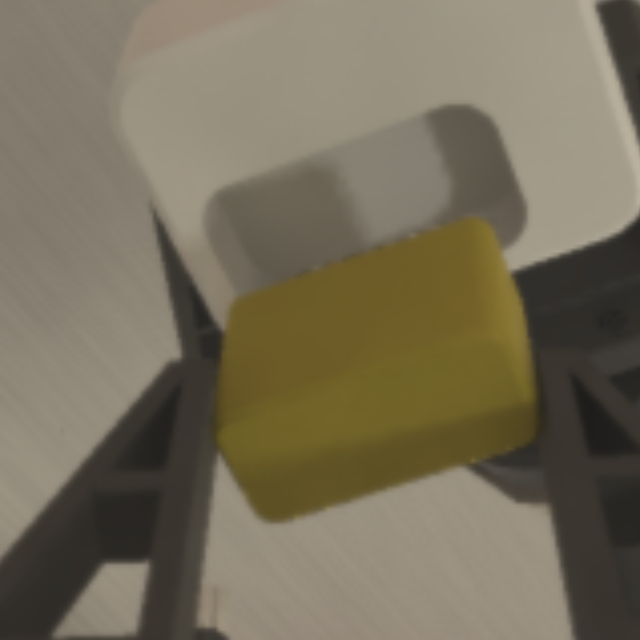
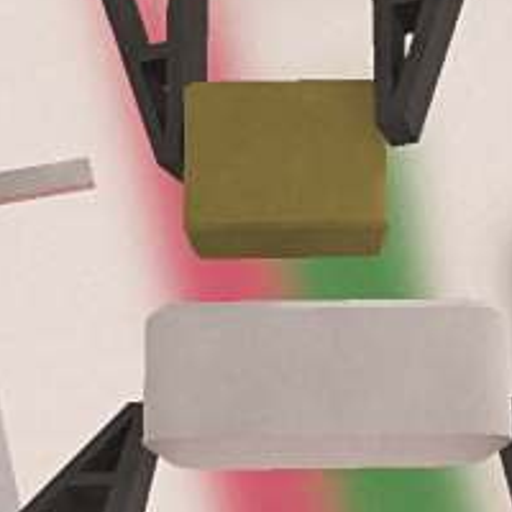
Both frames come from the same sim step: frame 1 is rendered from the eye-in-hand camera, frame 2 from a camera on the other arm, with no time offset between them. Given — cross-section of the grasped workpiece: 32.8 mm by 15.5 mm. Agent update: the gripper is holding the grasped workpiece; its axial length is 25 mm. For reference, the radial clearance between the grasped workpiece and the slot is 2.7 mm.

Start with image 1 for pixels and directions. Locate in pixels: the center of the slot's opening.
(365, 219)
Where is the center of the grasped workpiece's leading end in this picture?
(375, 307)
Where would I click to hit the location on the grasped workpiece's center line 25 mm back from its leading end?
(377, 432)
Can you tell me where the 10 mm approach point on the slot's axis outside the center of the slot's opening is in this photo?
(366, 259)
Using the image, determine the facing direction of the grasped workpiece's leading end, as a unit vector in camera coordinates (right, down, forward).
[-0.03, -0.55, 0.84]
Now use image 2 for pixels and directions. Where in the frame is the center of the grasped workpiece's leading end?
(287, 244)
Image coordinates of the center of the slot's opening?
(295, 323)
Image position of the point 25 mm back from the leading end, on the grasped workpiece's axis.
(285, 103)
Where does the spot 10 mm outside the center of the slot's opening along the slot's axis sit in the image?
(295, 266)
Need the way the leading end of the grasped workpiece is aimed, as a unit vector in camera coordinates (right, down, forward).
[0.02, 0.98, -0.17]
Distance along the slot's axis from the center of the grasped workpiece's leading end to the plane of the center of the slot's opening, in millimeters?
12.0 mm
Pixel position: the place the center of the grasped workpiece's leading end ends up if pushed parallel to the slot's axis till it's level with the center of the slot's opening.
(288, 314)
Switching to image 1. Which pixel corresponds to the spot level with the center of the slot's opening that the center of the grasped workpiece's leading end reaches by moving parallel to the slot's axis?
(374, 258)
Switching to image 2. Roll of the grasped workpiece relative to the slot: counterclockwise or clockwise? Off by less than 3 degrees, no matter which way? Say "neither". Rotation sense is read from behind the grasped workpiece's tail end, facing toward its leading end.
neither
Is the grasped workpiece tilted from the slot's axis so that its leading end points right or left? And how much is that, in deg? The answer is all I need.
0 degrees
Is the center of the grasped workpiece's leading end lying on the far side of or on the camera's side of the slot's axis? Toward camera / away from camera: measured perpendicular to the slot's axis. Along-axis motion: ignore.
Camera's side
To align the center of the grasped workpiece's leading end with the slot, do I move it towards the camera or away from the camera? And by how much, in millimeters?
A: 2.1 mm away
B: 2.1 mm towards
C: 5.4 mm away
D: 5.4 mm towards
C
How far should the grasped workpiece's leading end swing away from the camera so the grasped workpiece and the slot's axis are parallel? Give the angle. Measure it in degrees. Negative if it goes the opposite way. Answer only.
0
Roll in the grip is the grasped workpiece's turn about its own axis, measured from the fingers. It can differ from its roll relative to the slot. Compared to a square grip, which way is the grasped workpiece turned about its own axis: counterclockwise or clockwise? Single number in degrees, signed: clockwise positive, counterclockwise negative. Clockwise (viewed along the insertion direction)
-20
